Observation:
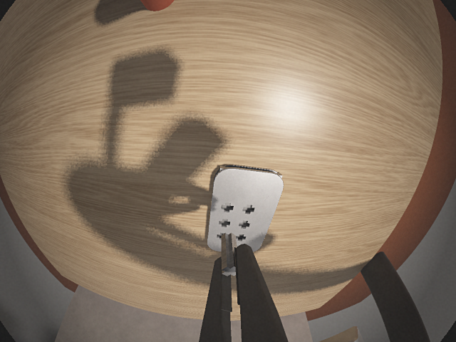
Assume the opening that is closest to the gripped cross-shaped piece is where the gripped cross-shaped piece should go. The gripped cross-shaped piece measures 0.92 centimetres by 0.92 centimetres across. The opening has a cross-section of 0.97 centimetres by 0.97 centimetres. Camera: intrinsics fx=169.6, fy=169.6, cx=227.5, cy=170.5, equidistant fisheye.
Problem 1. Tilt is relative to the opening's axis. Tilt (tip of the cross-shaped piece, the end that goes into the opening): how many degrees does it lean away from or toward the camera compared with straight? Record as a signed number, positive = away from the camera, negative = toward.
5°
